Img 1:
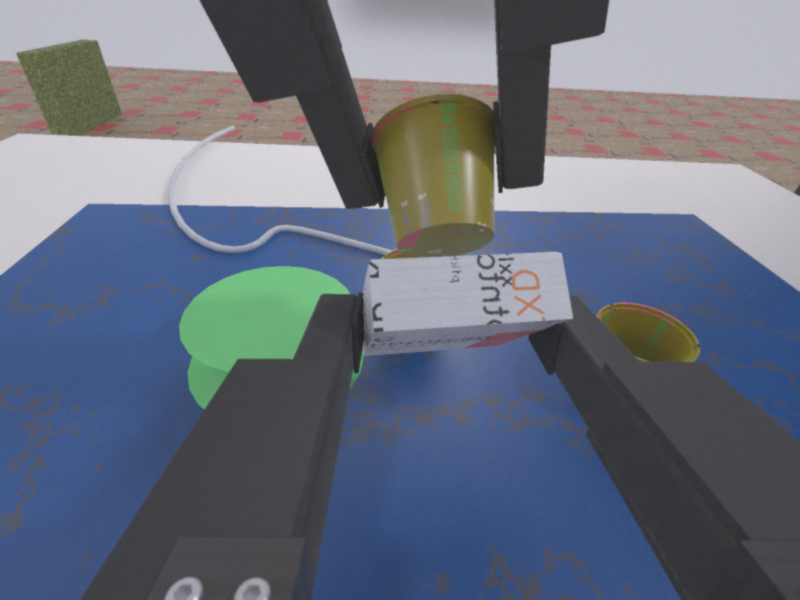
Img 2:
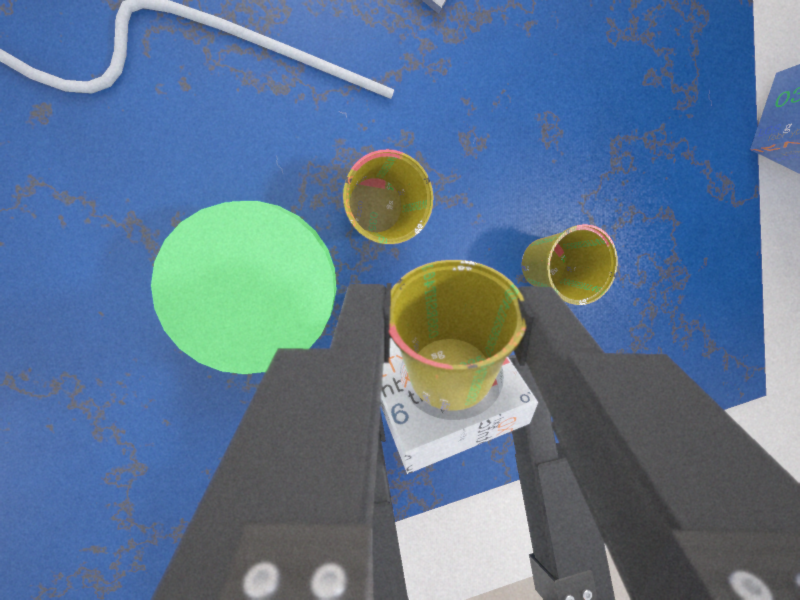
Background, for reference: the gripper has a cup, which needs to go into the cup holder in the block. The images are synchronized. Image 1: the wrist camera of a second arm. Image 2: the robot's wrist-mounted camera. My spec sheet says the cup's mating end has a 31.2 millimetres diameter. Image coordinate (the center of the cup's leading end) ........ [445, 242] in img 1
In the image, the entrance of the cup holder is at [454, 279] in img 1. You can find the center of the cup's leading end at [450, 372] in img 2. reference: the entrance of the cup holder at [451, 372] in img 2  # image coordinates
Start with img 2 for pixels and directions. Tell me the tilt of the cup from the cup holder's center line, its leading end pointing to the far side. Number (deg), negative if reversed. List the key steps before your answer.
If it were straight, the cup would be seen about 31° from end-on
It's seen about 31° from end-on
Its rear end leans 31 - 31 = 0°
Final answer: 0
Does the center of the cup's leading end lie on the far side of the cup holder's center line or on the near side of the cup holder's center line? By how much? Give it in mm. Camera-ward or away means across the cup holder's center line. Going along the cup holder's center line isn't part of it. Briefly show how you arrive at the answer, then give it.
Img 2: leading end at [450, 372], cup holder at [451, 372]
Img 1: leading end at [445, 242], cup holder at [454, 279]
Let g be the gap along the axis, d the offset away from img 2's camera, and s the offset to the right in img 2
s ≈ -0.2 mm
In img 2 it looks -0.1 mm out along the axis: 0.52 g + 0.85 d = -0.1
In img 1 it looks 12.0 mm out along the axis: 0.97 g - 0.25 d + 0.05 s = 12.0
Solving: g = 10.7 mm, d = -6.6 mm
Final answer: Near side, 6.6 mm
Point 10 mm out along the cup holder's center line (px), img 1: [450, 250]
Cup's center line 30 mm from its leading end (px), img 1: [435, 158]
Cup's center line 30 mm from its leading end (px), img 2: [453, 323]
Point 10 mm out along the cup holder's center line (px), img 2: [452, 358]
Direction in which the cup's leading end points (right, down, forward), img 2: [0.06, 0.64, 0.77]
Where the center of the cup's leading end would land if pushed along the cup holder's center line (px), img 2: [449, 386]
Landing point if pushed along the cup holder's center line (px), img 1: [448, 274]
